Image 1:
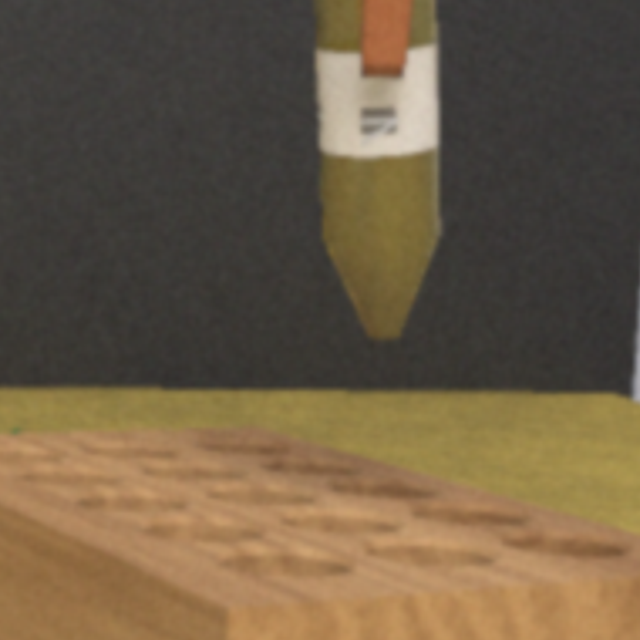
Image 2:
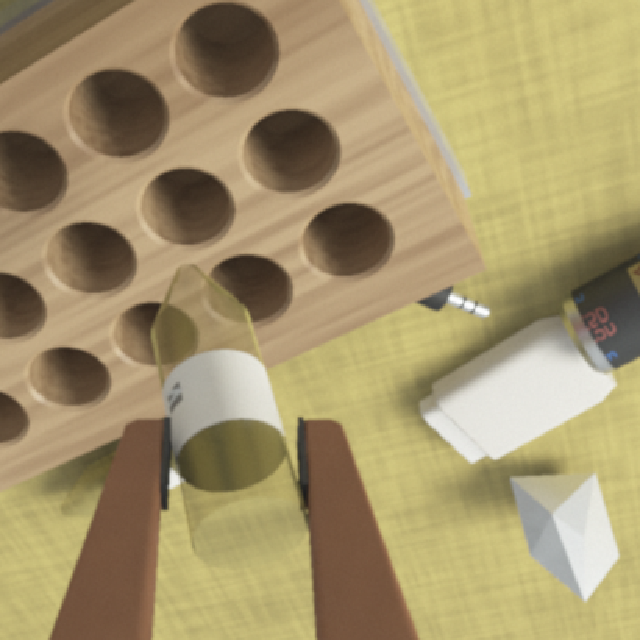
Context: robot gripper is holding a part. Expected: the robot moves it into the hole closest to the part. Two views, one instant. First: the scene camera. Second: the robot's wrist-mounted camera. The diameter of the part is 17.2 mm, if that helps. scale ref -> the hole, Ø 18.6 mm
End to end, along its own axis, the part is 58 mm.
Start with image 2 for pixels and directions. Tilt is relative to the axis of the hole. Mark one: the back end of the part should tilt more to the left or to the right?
left
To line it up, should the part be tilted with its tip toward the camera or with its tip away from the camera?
Tilt it 4° with its tip away from the camera.
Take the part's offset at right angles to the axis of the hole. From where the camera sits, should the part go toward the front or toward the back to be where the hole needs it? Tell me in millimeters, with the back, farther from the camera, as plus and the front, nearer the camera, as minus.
+5 mm
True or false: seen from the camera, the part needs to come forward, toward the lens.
False
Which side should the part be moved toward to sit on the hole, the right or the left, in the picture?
left
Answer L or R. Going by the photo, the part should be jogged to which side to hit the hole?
L
